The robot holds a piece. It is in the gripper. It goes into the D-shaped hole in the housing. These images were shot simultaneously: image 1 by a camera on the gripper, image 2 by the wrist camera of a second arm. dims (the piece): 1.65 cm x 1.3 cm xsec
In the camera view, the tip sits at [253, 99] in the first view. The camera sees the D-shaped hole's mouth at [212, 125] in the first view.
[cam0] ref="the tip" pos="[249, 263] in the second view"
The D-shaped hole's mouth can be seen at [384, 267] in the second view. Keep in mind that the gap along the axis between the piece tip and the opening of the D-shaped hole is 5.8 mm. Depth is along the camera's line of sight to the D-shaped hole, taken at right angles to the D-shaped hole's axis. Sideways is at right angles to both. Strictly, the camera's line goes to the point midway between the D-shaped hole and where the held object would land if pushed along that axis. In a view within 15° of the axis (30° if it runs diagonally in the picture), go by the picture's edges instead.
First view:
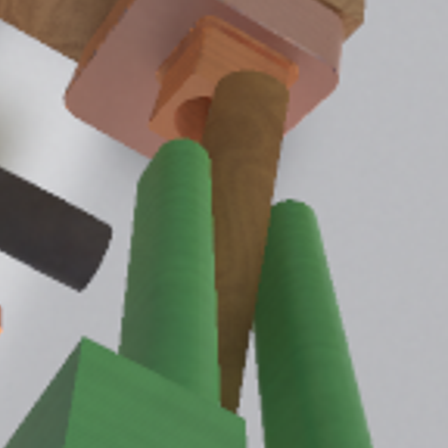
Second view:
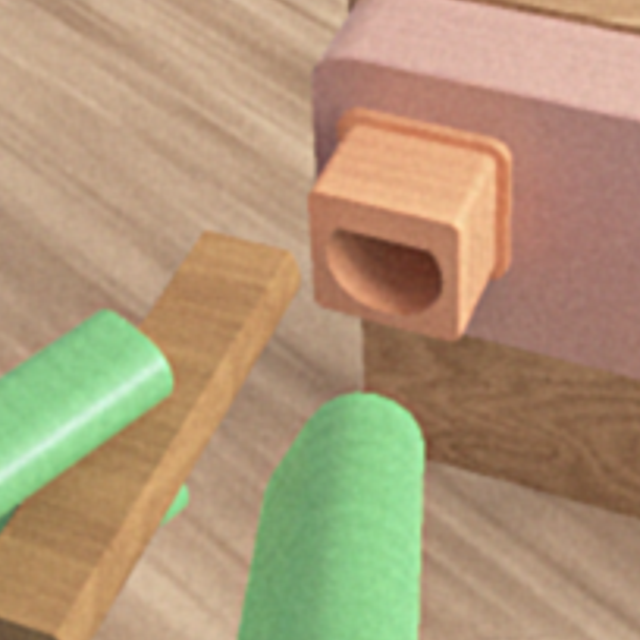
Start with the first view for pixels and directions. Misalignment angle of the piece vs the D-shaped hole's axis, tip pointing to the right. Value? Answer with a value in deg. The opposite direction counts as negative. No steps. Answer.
0

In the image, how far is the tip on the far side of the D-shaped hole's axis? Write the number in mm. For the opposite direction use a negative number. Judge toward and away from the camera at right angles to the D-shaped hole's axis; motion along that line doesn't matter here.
-17.8

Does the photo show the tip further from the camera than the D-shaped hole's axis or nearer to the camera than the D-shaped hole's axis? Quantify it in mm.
17.8 mm nearer

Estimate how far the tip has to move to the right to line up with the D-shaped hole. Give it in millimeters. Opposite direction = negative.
-7.2

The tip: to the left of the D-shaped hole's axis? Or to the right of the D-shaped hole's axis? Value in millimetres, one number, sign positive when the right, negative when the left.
7.2

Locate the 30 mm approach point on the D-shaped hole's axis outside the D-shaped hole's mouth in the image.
[184, 237]

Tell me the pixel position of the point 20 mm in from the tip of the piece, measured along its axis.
[237, 175]

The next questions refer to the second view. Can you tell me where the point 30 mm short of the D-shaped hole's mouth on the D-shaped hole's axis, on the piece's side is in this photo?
[304, 414]

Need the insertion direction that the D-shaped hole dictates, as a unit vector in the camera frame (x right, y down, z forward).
[0.35, -0.56, 0.75]

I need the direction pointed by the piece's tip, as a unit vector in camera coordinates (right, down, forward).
[0.35, -0.56, 0.75]

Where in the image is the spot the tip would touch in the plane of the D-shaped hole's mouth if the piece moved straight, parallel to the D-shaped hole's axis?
[265, 238]

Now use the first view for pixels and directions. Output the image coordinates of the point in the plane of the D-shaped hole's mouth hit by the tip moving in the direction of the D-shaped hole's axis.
[257, 79]

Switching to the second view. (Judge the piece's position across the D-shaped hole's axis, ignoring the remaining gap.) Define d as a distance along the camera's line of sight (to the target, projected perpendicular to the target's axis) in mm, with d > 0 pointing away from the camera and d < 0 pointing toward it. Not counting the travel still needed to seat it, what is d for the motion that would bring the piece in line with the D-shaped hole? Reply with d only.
-8.0

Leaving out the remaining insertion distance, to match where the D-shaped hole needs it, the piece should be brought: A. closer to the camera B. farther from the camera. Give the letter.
A
